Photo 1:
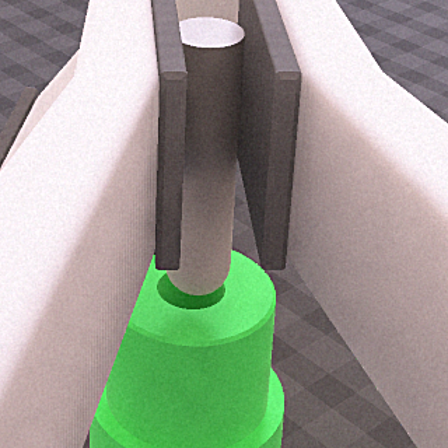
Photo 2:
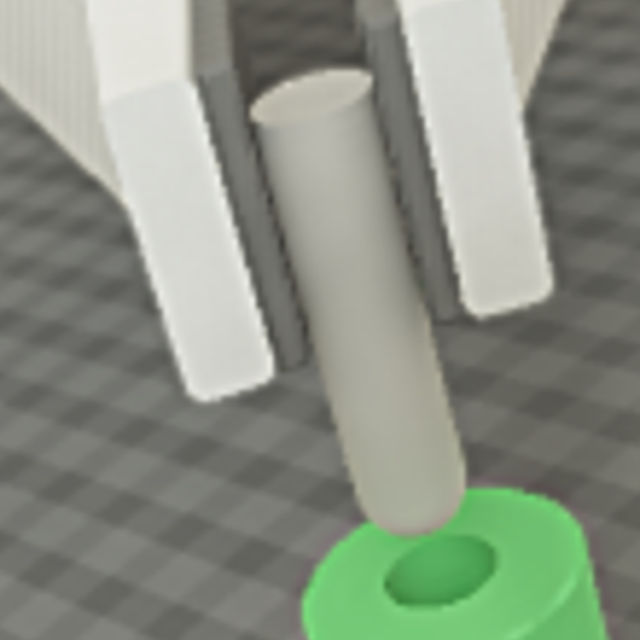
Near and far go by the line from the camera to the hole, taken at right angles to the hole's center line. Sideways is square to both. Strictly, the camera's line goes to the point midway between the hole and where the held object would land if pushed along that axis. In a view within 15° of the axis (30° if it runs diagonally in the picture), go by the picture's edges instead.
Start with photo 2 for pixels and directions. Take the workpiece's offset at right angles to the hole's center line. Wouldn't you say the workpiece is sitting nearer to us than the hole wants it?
No
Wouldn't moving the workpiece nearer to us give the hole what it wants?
Yes
